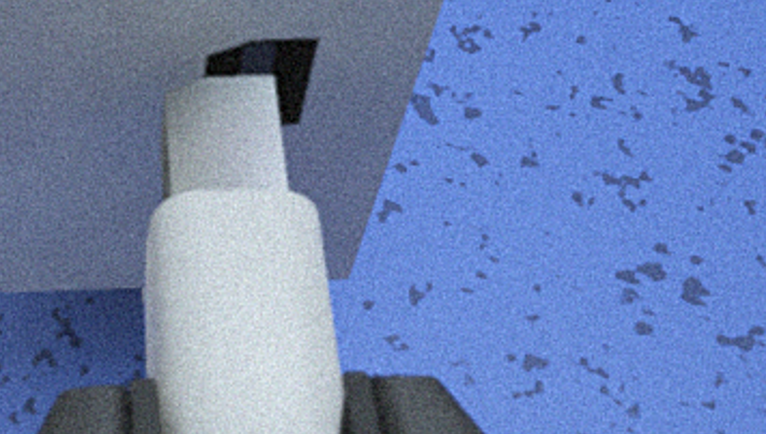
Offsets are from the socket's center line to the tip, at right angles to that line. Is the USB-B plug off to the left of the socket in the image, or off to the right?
It's off to the left.

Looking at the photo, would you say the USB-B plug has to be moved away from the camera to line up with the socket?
Yes

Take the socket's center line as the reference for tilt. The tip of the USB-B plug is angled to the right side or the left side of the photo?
It is angled to the right side.

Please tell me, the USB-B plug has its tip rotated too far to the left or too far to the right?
Too far to the right.
